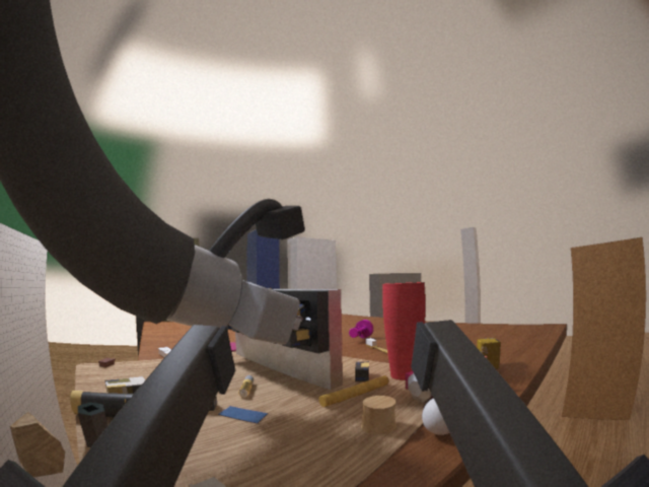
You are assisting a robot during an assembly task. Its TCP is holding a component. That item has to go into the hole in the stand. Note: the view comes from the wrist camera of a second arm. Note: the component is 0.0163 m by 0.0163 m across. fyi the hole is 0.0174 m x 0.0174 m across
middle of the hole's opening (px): (303,309)
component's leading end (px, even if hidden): (299,310)
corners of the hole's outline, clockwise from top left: (298,301), (309,301), (309,318), (298,317)
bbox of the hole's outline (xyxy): [298, 301, 309, 318]
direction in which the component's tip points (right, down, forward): [0.56, -0.32, 0.77]
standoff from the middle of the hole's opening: 5 mm
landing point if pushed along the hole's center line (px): (303,309)
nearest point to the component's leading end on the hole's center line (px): (299,310)
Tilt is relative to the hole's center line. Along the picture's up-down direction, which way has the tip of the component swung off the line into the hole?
Upward
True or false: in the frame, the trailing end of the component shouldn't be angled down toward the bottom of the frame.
True
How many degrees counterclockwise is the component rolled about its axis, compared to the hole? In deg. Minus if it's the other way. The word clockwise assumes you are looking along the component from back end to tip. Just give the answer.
-12
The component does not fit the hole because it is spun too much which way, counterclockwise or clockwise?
clockwise
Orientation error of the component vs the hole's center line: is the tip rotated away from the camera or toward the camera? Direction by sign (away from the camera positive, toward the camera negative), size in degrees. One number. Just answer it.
3
